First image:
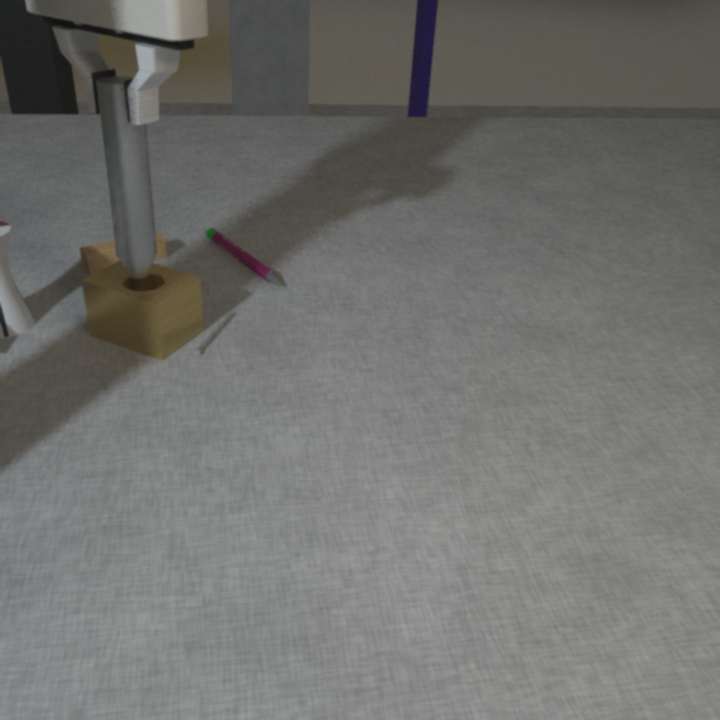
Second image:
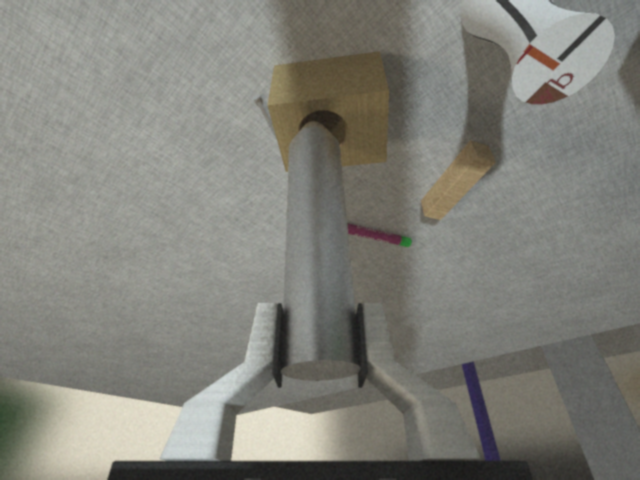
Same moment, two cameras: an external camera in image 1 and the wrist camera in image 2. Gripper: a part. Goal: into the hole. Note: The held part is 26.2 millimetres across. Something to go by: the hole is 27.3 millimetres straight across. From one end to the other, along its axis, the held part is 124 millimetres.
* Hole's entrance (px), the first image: (144, 281)
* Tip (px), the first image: (139, 274)
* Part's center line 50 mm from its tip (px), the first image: (131, 202)
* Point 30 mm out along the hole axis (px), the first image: (139, 241)
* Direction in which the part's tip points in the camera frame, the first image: [-0.05, 0.87, 0.49]
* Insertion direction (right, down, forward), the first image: [-0.05, 0.84, 0.54]
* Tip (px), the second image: (313, 131)
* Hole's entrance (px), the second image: (323, 132)
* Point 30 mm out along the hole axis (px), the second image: (323, 167)
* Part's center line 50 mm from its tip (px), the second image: (316, 201)
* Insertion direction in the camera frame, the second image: [0.00, -0.79, 0.61]
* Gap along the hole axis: 10 mm
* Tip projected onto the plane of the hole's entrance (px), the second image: (314, 120)
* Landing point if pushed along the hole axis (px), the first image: (140, 287)
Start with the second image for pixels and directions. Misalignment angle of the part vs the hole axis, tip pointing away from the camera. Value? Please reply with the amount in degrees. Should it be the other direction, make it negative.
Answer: -2
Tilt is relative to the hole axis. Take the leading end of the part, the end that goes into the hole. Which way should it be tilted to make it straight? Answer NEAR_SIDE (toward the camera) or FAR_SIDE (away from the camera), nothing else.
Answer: FAR_SIDE
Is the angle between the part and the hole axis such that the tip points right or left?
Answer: Left
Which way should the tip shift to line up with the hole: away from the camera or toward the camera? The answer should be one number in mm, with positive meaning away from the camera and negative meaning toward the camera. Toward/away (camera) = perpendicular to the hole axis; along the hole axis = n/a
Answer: 8
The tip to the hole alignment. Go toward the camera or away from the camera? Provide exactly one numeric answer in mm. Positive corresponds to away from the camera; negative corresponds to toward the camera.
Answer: 8
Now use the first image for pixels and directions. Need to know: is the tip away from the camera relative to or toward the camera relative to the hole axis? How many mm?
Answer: Toward, 9 mm
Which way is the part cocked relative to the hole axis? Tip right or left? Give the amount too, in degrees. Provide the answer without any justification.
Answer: Left, 1°
